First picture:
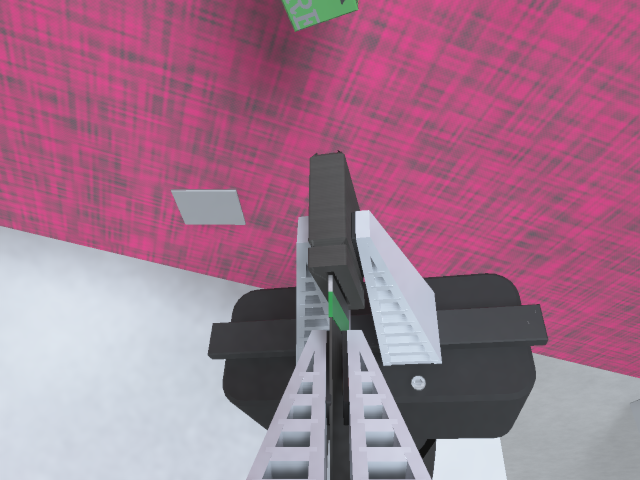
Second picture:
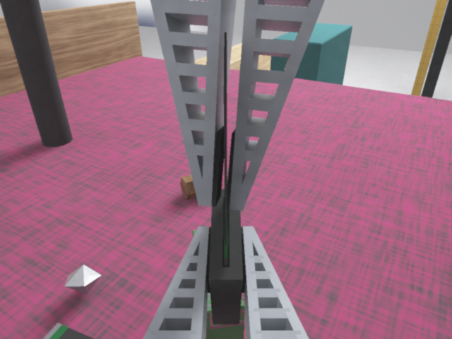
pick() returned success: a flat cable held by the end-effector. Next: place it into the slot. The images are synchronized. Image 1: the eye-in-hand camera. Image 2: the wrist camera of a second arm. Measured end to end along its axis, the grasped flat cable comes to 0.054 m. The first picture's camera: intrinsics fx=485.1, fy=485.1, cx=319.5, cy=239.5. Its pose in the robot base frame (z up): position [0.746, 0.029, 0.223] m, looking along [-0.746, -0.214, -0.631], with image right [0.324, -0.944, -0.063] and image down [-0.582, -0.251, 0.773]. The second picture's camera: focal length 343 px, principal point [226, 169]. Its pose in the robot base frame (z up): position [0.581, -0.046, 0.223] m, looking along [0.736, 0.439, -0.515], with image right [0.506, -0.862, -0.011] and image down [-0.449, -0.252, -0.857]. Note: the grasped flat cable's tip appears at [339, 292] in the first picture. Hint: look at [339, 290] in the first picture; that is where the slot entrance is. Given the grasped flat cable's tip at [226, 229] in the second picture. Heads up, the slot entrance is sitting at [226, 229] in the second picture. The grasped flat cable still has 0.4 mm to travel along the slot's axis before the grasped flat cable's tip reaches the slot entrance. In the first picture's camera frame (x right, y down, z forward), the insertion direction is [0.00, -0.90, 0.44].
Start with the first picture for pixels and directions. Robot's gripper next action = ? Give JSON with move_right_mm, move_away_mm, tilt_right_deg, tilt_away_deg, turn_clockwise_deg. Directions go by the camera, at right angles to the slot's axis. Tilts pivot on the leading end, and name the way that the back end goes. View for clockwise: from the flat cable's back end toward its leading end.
{"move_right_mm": -0.1, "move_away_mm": -0.3, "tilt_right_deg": 0, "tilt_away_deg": 0, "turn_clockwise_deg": 0}
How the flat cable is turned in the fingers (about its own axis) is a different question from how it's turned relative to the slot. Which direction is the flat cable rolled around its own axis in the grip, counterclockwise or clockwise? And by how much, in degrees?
Counterclockwise, 9.9 degrees
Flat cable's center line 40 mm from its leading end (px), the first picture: [341, 467]
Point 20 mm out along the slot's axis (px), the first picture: [340, 371]
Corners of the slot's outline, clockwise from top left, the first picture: [326, 272], [333, 272], [349, 305], [344, 305]
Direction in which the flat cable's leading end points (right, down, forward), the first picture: [0.01, -0.90, 0.44]
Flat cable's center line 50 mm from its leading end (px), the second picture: [225, 77]
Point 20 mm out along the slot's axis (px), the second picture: [226, 183]
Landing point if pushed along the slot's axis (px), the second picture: [226, 230]
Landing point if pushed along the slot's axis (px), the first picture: [339, 290]
